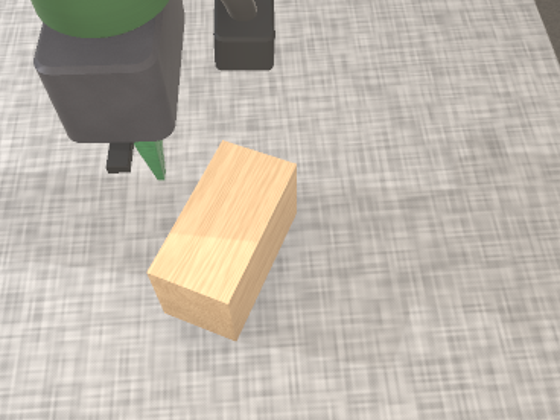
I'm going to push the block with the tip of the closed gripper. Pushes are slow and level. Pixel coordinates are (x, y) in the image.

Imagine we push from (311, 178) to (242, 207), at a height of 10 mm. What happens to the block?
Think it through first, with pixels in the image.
In the image, it goes mostly left.
The center of mass is at (229, 239). Projected to the push's height, it's at (232, 254).
The push's line passes above the center of mass.
Pushing left, above the center of mass, turns it counterclockwise.
Answer: It slides, and turns counterclockwise by about 15° (seen from above).
